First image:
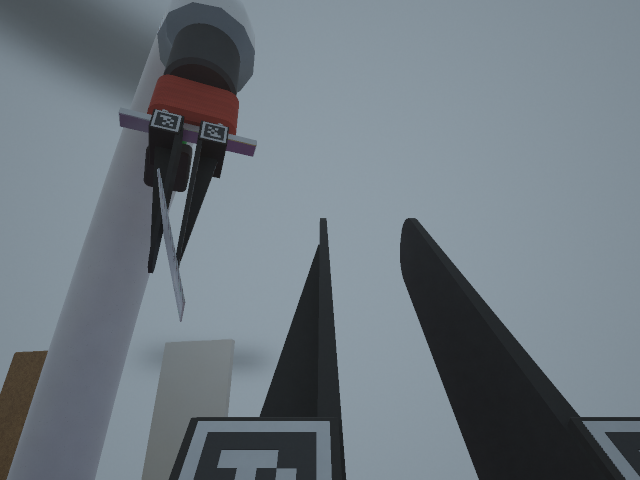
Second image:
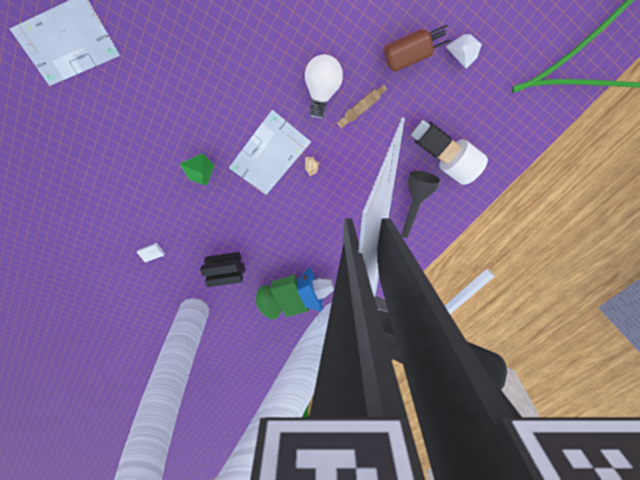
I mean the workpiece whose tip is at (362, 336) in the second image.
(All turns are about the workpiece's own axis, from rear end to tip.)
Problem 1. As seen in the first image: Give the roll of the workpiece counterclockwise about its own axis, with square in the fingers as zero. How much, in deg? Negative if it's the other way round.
19

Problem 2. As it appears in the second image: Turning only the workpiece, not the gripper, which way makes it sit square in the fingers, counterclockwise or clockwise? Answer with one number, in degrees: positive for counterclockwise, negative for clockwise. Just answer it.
19

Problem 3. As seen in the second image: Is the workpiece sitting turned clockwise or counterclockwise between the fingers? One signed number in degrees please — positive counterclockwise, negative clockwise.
-19

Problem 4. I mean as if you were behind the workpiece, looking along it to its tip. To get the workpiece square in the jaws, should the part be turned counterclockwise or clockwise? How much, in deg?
19° counterclockwise
